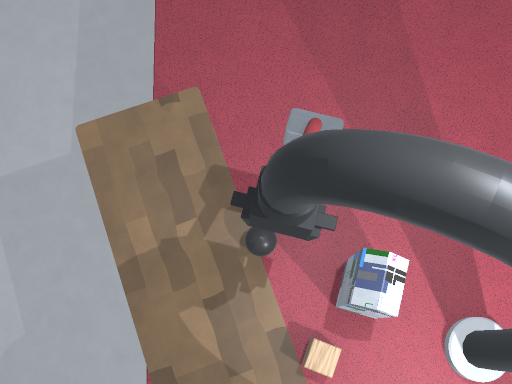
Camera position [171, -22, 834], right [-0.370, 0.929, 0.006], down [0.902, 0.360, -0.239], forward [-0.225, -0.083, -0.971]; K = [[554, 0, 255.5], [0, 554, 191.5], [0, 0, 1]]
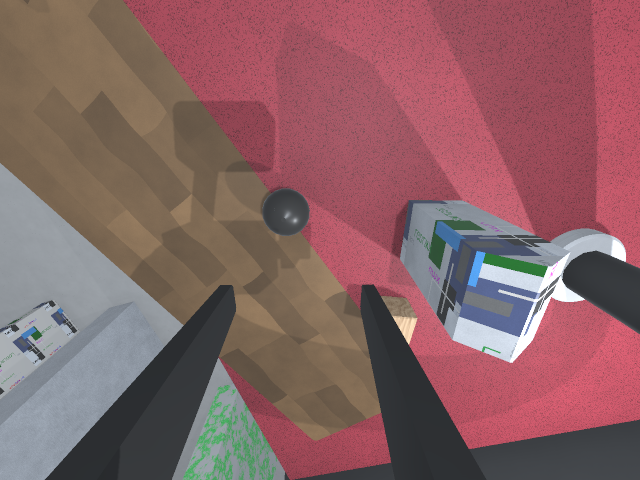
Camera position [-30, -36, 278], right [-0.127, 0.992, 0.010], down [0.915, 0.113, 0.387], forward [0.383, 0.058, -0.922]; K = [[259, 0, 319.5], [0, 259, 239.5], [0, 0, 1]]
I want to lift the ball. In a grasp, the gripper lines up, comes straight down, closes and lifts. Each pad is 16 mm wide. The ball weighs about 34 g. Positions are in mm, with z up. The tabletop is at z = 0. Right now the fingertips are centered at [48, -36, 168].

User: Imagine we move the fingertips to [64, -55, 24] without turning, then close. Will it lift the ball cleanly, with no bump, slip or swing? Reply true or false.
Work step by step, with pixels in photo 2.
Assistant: Open fingertips: [257, 226] and [318, 225]
Their height above the table: 24 mm
Way in: clear.
The fingers overlap it by 23 mm from their tips.
Width at the pads: 45 mm
Once gripped, the pads press on it about 20° from head-on.
Weight: about 34 g
Center of mass: [286, 212], 15 mm horizontally from the middle of where it's gripped
The pads can hold that.
Answer: true

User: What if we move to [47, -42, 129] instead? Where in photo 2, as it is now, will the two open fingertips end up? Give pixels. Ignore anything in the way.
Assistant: [243, 259] and [342, 258]
